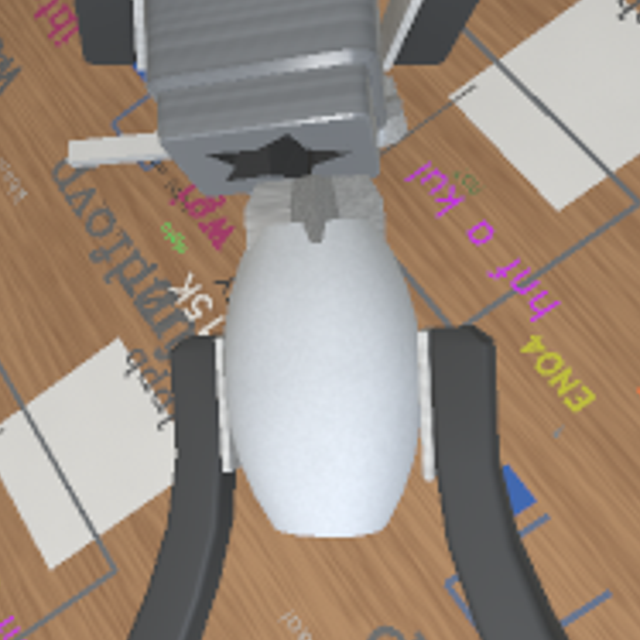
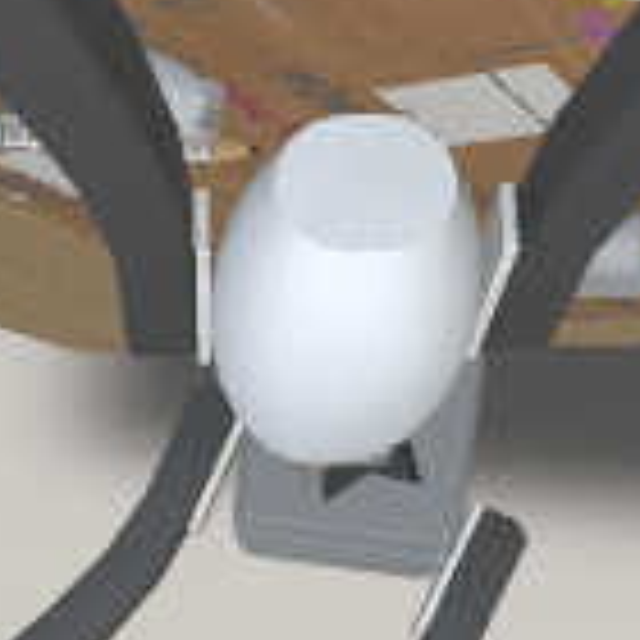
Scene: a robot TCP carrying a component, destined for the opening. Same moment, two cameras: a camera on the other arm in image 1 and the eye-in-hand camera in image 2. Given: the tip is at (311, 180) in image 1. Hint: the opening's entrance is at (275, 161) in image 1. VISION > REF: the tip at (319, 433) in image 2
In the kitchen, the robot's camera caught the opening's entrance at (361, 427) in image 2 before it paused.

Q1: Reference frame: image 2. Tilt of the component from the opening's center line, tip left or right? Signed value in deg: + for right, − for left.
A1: -3

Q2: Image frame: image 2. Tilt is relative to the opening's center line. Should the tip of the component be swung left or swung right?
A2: It should be swung right.

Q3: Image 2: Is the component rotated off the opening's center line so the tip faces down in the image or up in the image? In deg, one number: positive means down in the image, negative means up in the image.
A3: 12

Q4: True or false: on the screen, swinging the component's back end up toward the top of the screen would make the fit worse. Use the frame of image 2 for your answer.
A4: True

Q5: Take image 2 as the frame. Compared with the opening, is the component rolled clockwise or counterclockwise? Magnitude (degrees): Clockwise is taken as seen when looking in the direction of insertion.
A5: 9° counterclockwise
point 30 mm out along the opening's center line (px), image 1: (284, 366)
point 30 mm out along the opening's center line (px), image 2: (380, 353)
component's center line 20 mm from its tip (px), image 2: (334, 351)
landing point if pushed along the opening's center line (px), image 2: (318, 441)
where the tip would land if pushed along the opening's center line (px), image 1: (309, 151)

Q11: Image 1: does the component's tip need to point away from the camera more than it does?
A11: yes

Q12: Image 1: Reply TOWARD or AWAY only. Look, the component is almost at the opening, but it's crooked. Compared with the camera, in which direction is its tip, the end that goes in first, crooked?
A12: TOWARD

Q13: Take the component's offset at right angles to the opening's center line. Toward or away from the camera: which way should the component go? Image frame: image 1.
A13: Away from the camera
